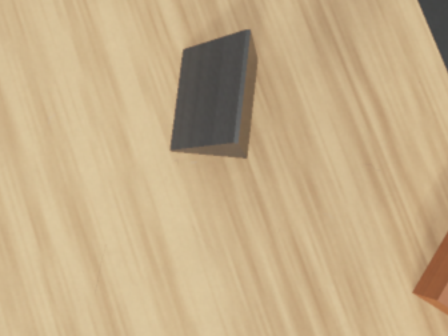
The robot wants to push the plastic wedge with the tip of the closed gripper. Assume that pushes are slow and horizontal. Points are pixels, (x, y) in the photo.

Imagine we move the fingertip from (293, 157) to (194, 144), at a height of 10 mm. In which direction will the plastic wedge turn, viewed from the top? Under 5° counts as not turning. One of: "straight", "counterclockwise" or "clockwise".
clockwise
